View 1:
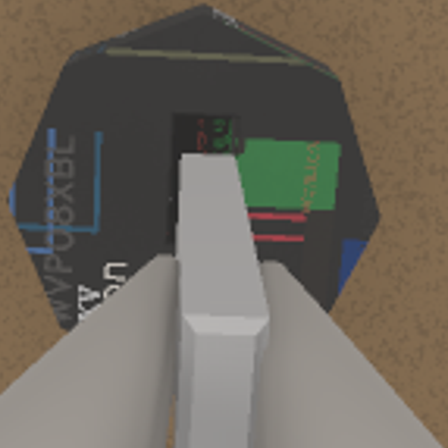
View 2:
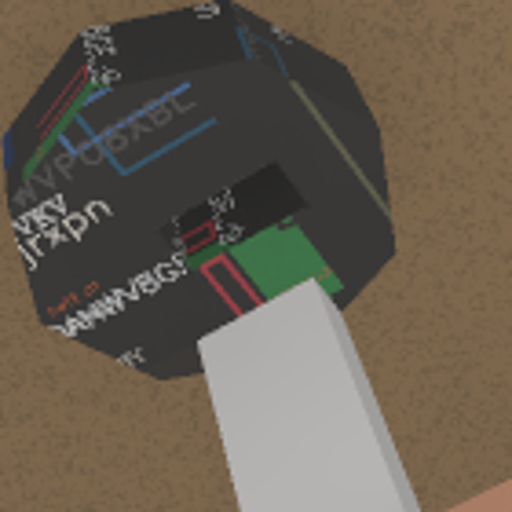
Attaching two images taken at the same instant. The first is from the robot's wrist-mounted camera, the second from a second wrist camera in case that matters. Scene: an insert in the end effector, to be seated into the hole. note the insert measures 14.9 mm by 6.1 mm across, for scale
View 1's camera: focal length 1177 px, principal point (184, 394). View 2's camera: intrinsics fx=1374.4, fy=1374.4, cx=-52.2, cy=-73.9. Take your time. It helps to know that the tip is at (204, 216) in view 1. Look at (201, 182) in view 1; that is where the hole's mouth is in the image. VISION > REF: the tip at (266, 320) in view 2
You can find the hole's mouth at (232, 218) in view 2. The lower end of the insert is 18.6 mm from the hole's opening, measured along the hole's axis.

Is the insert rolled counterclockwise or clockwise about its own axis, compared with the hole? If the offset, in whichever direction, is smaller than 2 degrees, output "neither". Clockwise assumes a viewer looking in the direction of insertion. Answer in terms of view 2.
neither
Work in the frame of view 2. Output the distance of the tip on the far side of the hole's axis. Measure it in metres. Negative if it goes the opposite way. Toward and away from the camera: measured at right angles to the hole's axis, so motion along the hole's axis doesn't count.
0.000
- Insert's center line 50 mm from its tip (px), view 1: (216, 377)
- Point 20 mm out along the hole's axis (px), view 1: (204, 220)
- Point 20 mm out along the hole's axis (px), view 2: (268, 329)
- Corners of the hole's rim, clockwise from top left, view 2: (157, 230), (275, 162), (308, 207), (192, 272)
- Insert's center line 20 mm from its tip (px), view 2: (312, 459)
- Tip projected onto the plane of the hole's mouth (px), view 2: (233, 218)
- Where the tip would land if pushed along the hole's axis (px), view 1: (202, 181)
